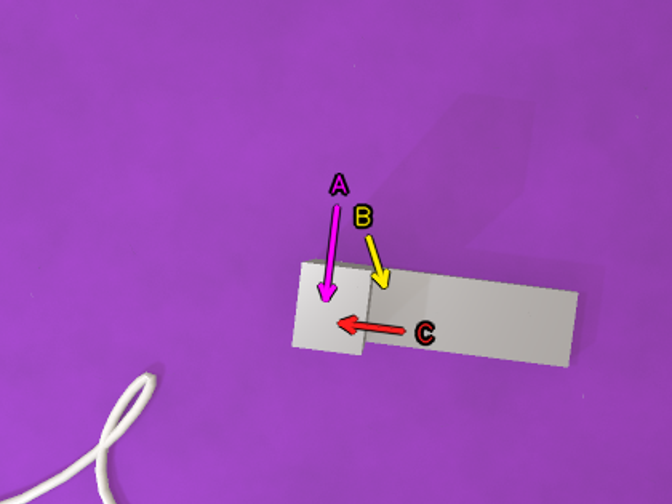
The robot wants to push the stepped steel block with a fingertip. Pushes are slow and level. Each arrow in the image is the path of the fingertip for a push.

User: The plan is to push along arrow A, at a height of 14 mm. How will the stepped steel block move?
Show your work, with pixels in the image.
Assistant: The push goes from (336, 207) to (325, 299).
In the image, it goes mostly down.
The center of mass is at (389, 308).
The push's line passes left of the center of mass.
Pushing down, left of the center of mass, turns it counterclockwise.
Answer: It slides, and turns counterclockwise by about 20° (seen from above).
